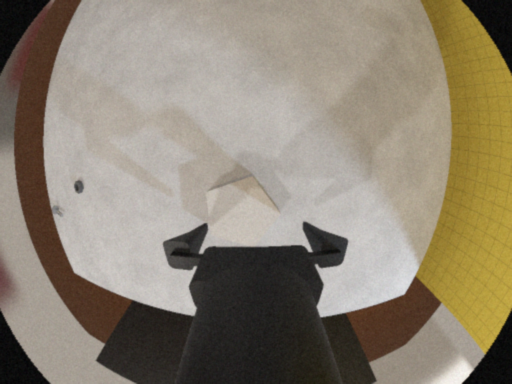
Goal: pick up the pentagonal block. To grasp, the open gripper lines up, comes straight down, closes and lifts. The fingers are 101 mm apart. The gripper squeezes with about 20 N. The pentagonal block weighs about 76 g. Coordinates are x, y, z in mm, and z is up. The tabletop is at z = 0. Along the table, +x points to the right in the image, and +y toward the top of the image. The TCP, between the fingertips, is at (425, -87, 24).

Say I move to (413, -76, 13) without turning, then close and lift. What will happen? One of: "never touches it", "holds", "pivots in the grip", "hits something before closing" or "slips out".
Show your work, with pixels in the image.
Open fingertips: (198, 213) and (290, 212)
Their height above the table: 13 mm
Way in: clear.
The fingers overlap it by 7 mm from their tips.
Width at the pads: 76 mm
Once gripped, the pads press on it head-on.
Weight: about 76 g
Center of mass: (240, 211), 4 mm horizontally from the middle of where it's gripped
The pads can hold that.
Answer: holds
